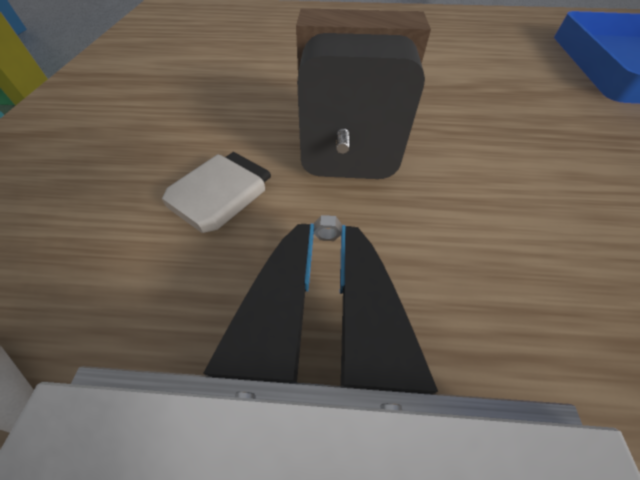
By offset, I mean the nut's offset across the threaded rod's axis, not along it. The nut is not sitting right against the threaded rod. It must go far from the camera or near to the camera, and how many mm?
Near to the camera, by 2.9 mm.
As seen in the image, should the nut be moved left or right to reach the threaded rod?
Right
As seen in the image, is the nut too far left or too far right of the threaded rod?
Too far left
